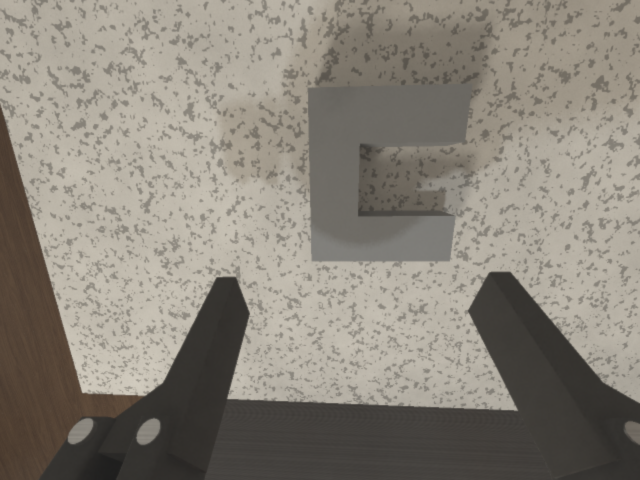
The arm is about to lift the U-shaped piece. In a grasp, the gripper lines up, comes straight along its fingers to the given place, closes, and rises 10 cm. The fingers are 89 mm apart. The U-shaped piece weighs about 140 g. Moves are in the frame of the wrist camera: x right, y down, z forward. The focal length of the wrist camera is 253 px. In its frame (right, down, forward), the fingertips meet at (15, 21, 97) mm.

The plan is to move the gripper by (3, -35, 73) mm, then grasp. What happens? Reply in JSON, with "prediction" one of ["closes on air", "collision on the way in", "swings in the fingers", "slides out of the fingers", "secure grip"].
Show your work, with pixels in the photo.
Open fingertips: (281, 221) and (414, 217)
Their height above the table: 10 mm
Way in: a finger hits the U-shaped piece at (430, 250).
Answer: {"prediction": "collision on the way in"}

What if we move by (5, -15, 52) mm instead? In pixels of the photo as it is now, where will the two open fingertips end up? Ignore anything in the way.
(279, 251) and (431, 247)

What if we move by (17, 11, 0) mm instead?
(286, 325) and (522, 323)

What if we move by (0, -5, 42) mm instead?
(266, 271) and (429, 268)

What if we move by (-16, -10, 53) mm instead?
(243, 260) and (393, 256)

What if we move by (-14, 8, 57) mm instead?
(249, 288) and (395, 286)

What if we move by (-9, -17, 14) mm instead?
(232, 252) and (436, 247)
